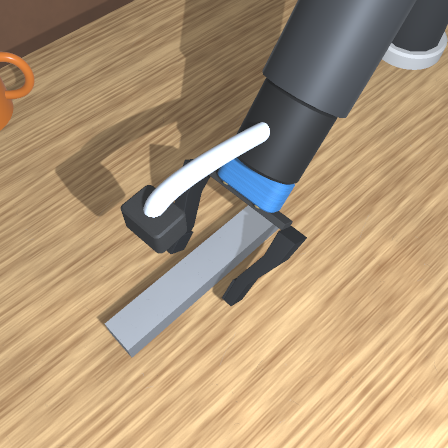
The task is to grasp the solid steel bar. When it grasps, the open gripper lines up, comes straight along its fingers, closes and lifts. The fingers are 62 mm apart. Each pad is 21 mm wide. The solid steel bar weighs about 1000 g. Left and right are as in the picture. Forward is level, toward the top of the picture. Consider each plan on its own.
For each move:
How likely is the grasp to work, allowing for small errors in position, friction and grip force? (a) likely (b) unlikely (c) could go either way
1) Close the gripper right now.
a
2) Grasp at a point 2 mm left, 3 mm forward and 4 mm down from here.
a
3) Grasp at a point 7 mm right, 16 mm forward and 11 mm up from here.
c
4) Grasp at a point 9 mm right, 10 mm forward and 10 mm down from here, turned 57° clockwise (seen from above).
b
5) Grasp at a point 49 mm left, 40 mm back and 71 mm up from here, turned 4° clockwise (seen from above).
b
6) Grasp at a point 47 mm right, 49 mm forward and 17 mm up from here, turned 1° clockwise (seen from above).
b
